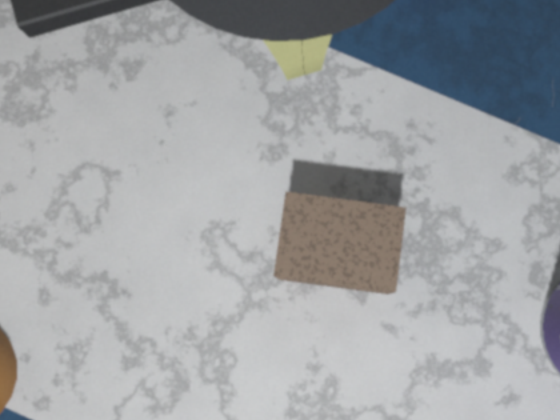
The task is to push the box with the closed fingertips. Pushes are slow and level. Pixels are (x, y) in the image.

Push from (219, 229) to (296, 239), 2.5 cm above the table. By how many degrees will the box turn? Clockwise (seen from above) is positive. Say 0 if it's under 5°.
0

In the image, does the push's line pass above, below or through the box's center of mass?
Through it

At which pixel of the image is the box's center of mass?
(339, 245)
